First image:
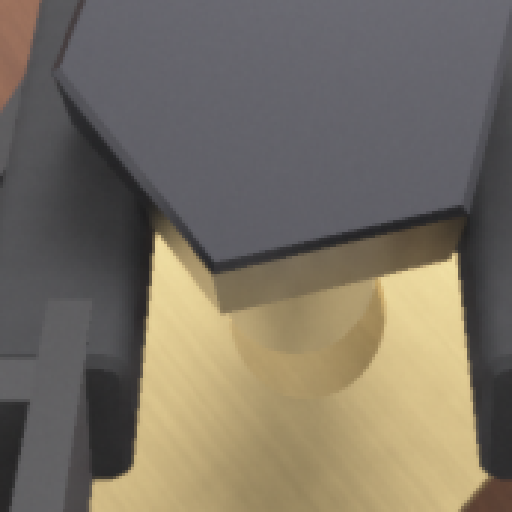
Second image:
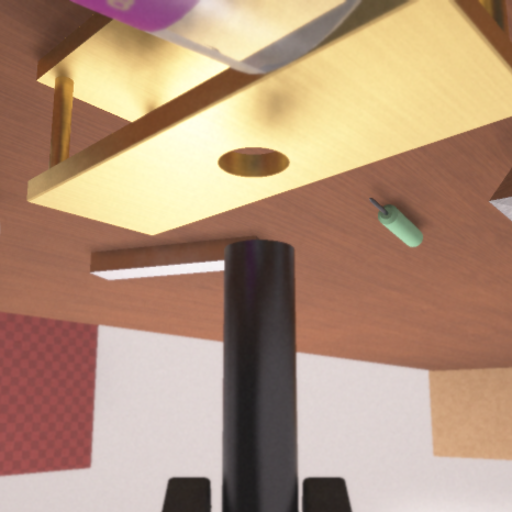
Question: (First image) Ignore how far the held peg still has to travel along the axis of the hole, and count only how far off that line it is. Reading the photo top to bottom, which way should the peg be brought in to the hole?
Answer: Toward the bottom

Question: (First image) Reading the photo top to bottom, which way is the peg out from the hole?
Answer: Toward the top

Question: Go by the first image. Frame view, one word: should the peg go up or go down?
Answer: down

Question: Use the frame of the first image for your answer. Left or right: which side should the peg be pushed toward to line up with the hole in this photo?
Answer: right

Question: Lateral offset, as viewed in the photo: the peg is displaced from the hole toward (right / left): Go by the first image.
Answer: Left
